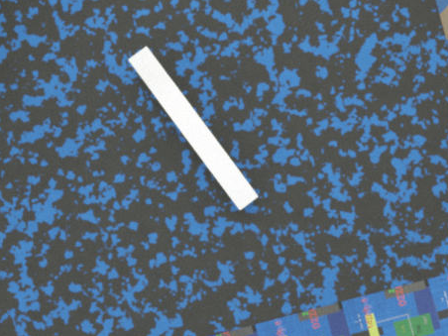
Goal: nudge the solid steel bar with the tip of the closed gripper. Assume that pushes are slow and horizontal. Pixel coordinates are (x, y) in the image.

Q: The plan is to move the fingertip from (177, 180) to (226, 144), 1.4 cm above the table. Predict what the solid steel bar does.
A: It slides, and turns counterclockwise by about 25° (seen from above).
